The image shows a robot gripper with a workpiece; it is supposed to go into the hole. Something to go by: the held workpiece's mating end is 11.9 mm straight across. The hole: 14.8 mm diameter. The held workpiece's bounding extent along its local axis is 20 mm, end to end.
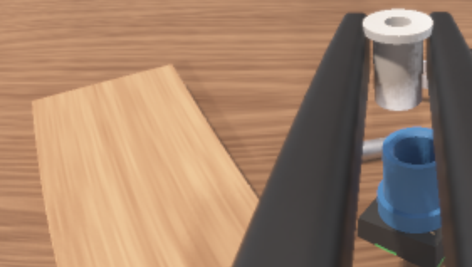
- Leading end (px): (398, 97)
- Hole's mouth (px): (417, 146)
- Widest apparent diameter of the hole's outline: 49 px
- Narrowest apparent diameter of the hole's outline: 29 px
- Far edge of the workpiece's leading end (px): (398, 86)
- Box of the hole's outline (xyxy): [393, 132, 441, 161]
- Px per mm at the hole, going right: 3.3
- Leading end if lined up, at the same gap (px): (418, 67)
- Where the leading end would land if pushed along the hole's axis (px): (398, 180)

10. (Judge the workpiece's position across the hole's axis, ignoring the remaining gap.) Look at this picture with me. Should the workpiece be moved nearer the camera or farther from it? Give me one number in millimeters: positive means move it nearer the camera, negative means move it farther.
-16.1 mm

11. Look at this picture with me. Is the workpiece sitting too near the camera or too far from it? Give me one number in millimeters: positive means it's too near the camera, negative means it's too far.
+16.1 mm

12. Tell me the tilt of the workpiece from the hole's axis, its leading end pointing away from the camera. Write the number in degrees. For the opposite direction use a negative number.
0

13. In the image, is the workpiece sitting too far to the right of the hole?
No

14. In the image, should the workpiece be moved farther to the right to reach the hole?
Yes
